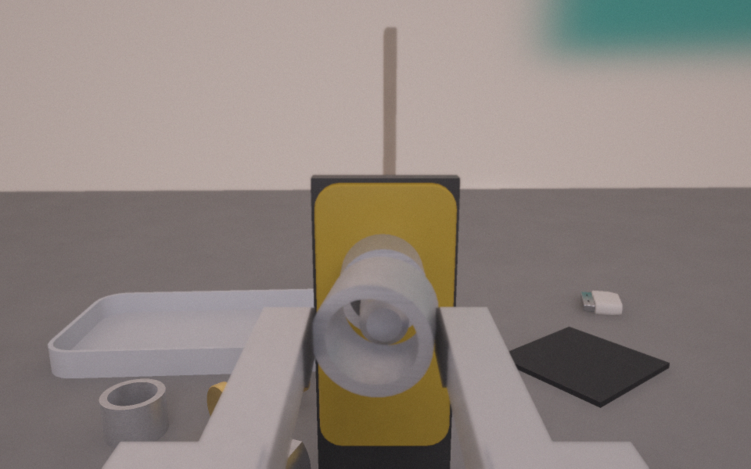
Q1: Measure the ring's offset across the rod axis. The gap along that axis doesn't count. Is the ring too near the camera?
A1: Yes

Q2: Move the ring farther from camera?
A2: Yes

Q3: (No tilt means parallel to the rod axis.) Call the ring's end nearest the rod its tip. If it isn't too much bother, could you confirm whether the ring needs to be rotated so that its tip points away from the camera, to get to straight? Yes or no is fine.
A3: Yes

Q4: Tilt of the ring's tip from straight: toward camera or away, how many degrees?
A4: Toward, 3°

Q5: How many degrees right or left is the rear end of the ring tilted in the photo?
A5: 9° left.

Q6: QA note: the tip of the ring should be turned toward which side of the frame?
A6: Left
